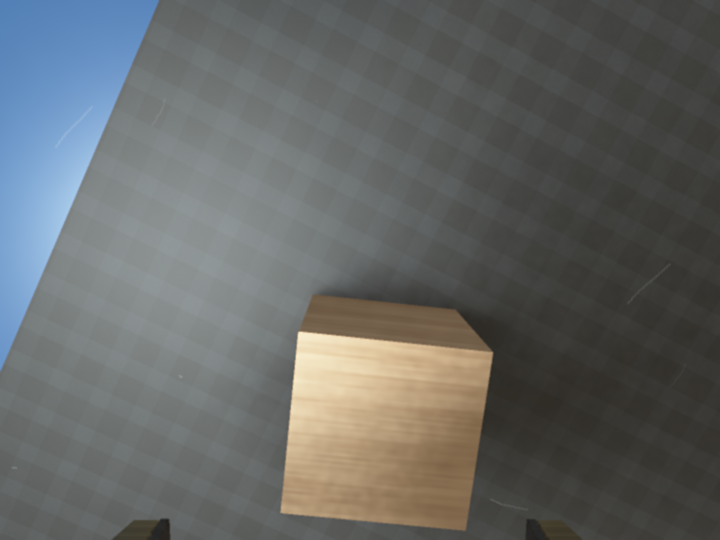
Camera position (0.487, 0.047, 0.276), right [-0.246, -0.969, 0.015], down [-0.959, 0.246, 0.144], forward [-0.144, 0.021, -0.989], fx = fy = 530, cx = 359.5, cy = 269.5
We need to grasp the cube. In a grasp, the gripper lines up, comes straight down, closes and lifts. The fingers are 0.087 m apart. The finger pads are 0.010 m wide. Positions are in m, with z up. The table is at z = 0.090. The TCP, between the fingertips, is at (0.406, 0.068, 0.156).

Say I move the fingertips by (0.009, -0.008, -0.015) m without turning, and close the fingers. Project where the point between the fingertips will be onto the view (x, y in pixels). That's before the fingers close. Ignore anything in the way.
(368, 465)

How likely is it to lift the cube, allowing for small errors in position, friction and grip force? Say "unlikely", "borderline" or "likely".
borderline

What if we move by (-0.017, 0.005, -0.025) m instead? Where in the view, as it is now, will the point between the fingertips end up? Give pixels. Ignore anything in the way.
(346, 538)
